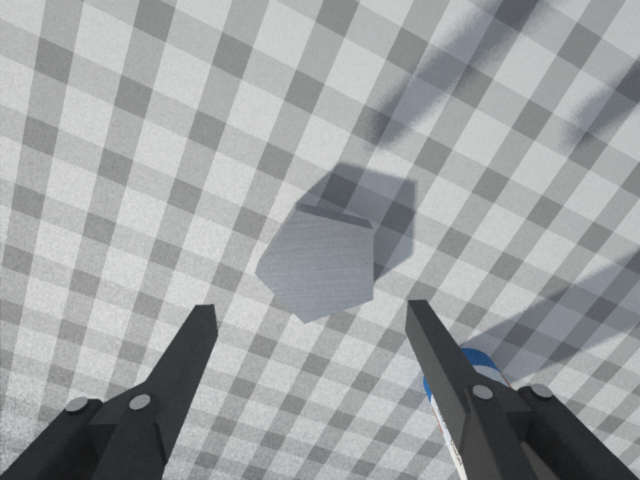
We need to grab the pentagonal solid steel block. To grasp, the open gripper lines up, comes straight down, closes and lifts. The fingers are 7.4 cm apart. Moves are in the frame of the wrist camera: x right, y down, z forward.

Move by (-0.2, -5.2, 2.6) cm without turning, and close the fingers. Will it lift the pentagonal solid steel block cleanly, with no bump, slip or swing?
No.

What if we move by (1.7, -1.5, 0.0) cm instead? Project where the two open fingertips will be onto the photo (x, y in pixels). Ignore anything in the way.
(261, 281) and (450, 277)

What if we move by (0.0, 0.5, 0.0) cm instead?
(216, 334) and (406, 330)

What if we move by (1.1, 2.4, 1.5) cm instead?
(252, 368) and (423, 363)

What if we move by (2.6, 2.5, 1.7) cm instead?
(286, 369) and (454, 364)

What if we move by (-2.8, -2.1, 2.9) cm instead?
(176, 260) and (333, 257)

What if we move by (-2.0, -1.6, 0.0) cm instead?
(165, 279) and (356, 276)
